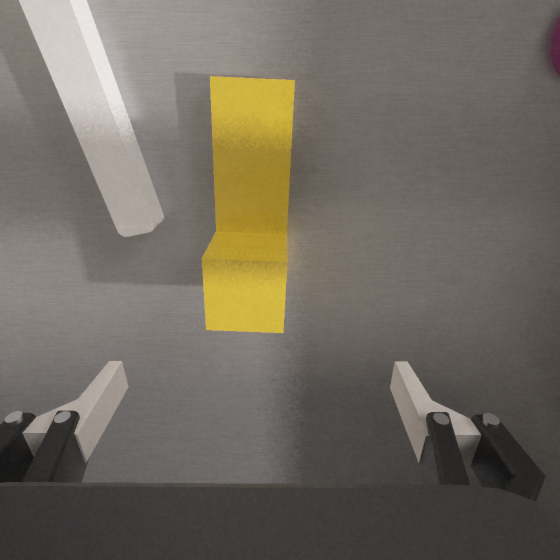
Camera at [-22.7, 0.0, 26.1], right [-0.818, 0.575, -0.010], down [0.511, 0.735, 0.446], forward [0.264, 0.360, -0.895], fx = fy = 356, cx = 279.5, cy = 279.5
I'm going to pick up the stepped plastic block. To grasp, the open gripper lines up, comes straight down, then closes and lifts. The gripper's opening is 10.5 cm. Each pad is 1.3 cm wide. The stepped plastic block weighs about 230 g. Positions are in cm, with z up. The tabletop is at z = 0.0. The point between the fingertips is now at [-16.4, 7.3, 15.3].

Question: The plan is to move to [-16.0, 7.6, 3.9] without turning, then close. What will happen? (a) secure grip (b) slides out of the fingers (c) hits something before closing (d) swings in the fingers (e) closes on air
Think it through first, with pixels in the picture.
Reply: Open fingertips: [190, 266] and [343, 266]
Their height above the table: 3.9 cm
Way in: clear.
The fingers overlap it by 2.8 cm from their tips.
Width at the pads: 5.0 cm
Once gripped, the pads press on it head-on.
Weight: about 230 g
Center of mass: [250, 239], 1.5 cm horizontally from the middle of where it's gripped
The pads can hold that.
Answer: a
